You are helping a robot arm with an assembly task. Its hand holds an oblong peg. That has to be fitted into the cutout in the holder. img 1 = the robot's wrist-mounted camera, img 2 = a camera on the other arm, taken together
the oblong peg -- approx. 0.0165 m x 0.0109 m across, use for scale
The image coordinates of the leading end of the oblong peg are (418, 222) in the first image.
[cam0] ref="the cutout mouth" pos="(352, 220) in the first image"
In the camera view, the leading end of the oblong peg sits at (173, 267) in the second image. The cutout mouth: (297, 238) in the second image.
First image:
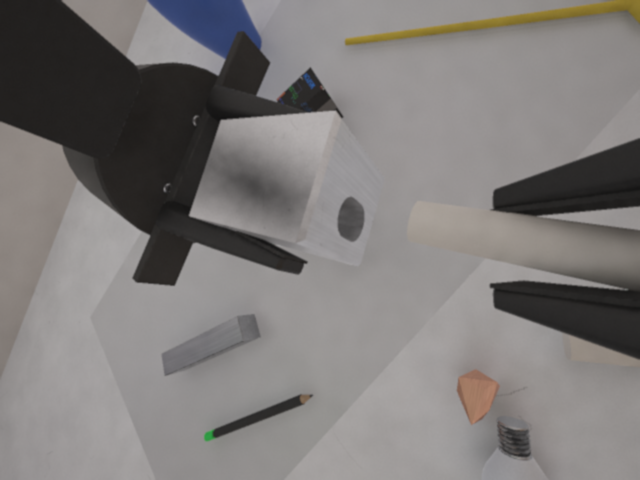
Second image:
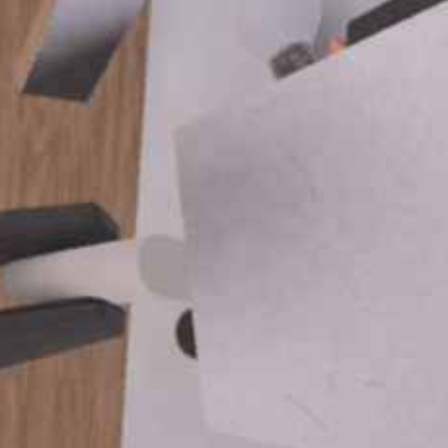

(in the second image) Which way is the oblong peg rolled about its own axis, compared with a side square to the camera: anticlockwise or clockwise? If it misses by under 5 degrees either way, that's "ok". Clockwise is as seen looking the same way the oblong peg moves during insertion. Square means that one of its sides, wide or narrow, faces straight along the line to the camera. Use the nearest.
anticlockwise
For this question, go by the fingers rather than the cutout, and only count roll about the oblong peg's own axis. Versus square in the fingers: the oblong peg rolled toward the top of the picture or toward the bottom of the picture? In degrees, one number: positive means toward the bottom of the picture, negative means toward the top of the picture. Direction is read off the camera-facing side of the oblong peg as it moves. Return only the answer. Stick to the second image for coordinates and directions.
-1
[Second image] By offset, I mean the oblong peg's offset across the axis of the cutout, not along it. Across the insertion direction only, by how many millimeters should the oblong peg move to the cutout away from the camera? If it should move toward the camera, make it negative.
+3 mm
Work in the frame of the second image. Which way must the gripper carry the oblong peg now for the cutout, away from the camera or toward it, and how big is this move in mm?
Away from the camera, 3 mm.
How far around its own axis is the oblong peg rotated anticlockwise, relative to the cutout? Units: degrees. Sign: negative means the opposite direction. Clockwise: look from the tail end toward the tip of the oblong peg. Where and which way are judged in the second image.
13
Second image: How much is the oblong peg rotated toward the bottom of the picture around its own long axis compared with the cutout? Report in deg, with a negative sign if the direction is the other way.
-13
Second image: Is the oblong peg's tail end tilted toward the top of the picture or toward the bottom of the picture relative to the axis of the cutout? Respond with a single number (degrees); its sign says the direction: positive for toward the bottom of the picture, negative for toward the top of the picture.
-2
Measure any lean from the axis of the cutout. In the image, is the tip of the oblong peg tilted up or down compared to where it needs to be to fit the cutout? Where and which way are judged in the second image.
down
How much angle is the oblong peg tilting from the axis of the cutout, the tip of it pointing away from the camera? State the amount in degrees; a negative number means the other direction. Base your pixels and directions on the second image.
1
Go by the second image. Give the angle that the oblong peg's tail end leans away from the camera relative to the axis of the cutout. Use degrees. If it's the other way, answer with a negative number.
-1
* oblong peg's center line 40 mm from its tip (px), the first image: (627, 259)
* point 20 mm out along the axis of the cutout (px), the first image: (413, 230)
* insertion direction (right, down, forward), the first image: [-0.82, -0.20, 0.54]
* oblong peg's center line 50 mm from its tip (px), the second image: (31, 282)
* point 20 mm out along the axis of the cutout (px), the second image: (191, 256)
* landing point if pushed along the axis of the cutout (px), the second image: (284, 251)
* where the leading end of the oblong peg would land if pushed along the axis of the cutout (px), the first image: (349, 211)
